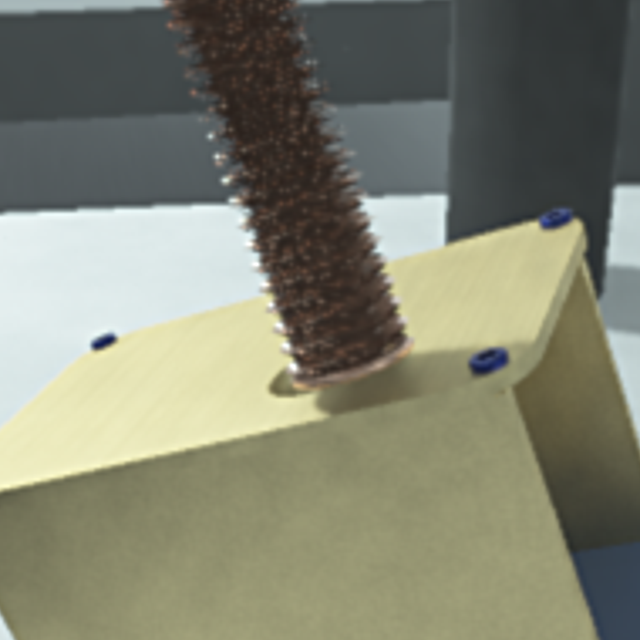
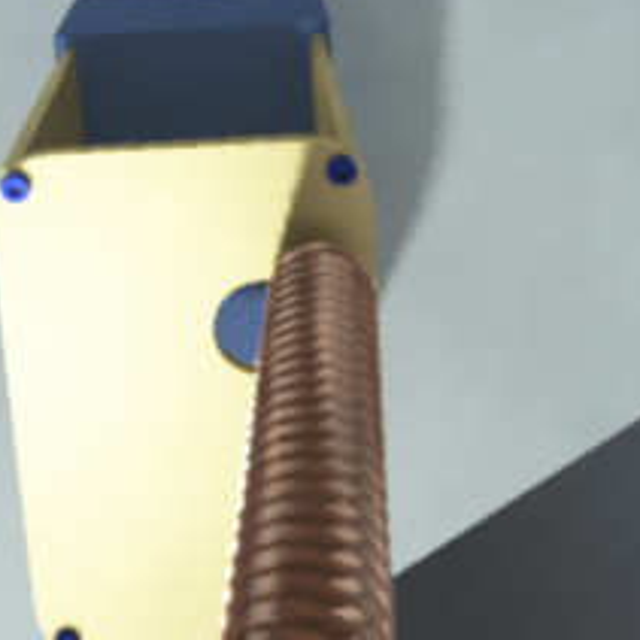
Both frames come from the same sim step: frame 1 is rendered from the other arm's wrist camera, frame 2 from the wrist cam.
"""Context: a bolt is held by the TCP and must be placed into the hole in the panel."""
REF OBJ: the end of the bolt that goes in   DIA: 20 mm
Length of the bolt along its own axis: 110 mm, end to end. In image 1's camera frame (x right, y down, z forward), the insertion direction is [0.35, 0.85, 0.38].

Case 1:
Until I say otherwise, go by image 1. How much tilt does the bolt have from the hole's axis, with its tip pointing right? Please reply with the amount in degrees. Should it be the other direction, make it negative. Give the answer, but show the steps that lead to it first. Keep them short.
Tip at (354, 366)
50 mm back along its center line: (243, 33)
If it were straight, that would be at (225, 40)
The difference has a component of 19.3 px right
At about 7.27 px/mm, that's 19.3 / 7.27 = 2.7 mm
Its back end leans asin(2.7 / 50) = 3° that way, so its tip points left
Answer: -3
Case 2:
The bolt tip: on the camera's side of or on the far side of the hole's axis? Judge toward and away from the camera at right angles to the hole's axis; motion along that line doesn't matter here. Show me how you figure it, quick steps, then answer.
Image 1: tip at (354, 366), hole at (326, 366)
Image 2: tip at (322, 288), hole at (265, 328)
Let g be the gap along the axis, d the offset away from image 1's camera, and s the offset to the right in image 1
s ≈ 4.0 mm
In image 1 it looks -1.5 mm out along the axis: 0.95 g + 0.31 d = -1.5
In image 2 it looks 10.8 mm across the axis (right is positive): -0.9 d - 0.43 s = 10.8
Solving: g = 3.0 mm, d = -13.9 mm
Answer: Camera's side
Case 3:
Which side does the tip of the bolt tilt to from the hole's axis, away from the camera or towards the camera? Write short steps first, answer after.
If it were straight, the bolt would be seen about 71° from end-on
It's seen about 78° from end-on
Its back end leans 78 - 71 = 7° away from the camera, so its tip points towards the camera
Answer: Towards
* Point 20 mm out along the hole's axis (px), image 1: (280, 252)
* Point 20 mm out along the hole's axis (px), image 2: (270, 406)
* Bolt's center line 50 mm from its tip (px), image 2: (311, 525)
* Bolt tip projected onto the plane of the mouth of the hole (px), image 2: (320, 279)
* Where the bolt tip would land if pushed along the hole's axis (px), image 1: (361, 383)
